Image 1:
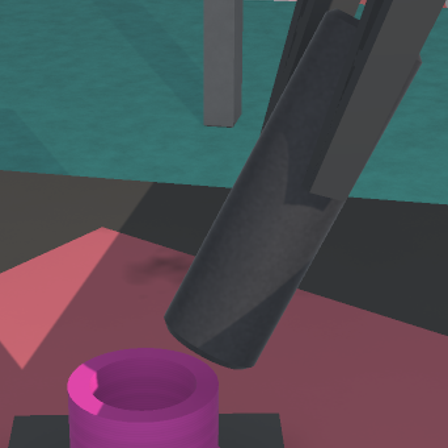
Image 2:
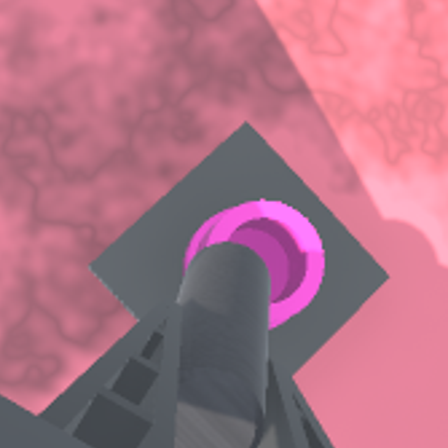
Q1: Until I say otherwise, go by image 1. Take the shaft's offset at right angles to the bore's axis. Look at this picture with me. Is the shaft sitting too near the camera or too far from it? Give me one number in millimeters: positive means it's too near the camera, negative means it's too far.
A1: +4 mm

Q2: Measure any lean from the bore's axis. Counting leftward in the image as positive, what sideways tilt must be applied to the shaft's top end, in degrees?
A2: 28°

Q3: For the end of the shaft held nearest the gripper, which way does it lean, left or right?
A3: right

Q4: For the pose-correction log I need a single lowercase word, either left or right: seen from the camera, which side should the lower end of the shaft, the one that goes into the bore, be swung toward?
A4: right

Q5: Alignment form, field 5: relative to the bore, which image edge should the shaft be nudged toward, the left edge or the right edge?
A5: Left edge

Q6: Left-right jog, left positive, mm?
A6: 13 mm

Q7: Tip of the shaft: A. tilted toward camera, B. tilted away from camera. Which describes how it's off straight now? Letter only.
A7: A

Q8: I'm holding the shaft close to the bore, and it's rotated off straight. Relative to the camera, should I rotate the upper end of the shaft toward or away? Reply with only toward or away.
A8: toward

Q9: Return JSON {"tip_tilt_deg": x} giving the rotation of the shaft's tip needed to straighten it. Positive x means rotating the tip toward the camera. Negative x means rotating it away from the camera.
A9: {"tip_tilt_deg": -10}
